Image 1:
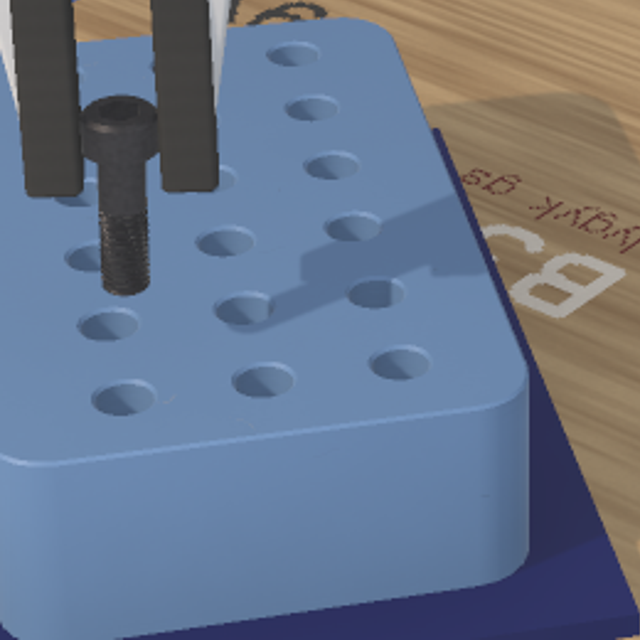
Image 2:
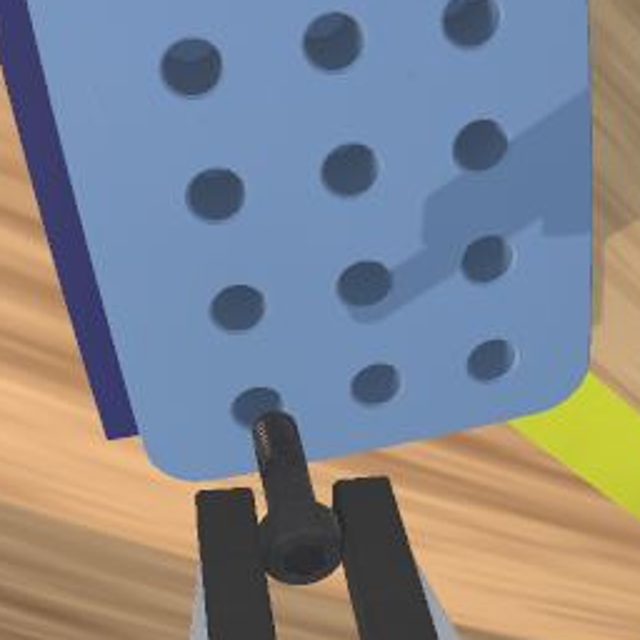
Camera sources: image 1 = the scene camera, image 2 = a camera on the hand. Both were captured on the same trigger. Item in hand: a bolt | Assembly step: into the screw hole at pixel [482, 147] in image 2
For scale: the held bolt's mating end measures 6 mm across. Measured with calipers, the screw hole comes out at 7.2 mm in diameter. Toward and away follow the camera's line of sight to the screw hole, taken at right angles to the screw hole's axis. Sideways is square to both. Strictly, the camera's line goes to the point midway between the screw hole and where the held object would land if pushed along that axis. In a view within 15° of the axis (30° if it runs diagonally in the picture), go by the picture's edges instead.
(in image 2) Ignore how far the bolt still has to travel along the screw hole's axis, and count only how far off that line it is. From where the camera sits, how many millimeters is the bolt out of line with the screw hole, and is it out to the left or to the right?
38.2 mm, to the left

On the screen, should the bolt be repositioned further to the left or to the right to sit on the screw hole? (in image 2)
It should be repositioned further to the right.

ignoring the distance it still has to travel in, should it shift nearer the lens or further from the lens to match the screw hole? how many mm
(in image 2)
nearer the lens, 20.1 mm

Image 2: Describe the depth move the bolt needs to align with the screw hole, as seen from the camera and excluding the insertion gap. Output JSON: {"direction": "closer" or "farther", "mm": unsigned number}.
{"direction": "closer", "mm": 20.1}
